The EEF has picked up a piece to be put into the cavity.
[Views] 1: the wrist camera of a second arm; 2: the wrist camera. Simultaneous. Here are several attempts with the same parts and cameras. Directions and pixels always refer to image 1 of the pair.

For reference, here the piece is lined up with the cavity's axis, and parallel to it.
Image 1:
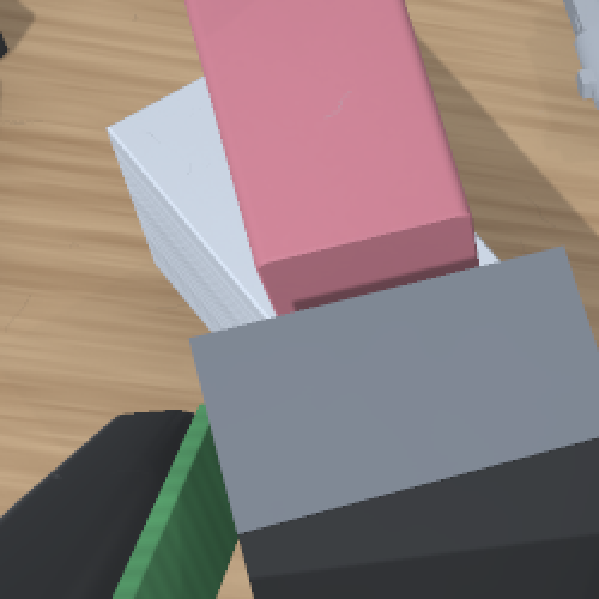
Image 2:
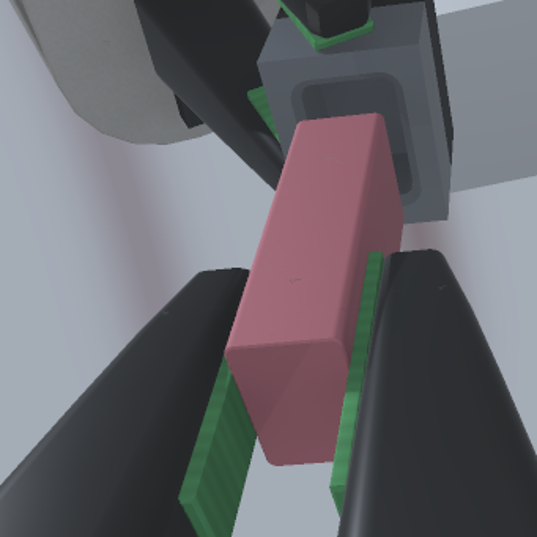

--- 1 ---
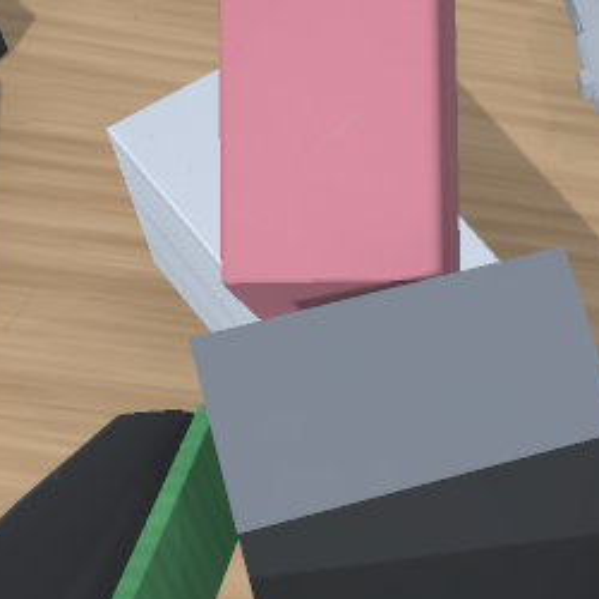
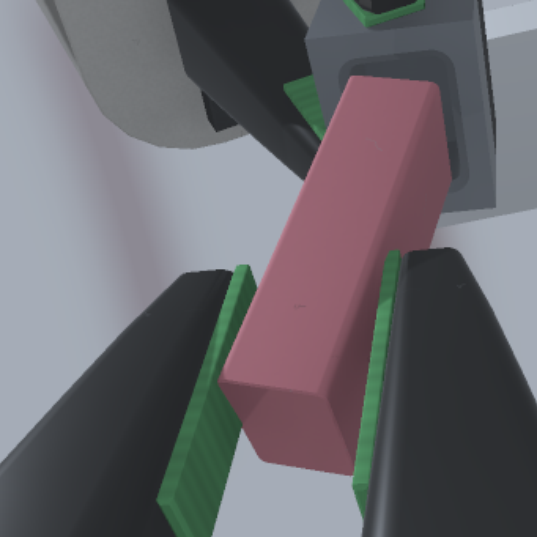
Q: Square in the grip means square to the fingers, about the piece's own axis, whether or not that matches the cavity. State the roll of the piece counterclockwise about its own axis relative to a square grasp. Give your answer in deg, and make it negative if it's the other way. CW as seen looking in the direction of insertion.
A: -3

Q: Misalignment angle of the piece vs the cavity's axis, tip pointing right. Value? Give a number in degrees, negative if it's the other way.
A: -15

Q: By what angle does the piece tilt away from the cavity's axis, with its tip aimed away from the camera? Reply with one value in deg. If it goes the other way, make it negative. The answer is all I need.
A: 14

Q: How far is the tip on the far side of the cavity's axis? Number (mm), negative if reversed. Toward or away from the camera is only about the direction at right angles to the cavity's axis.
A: 1
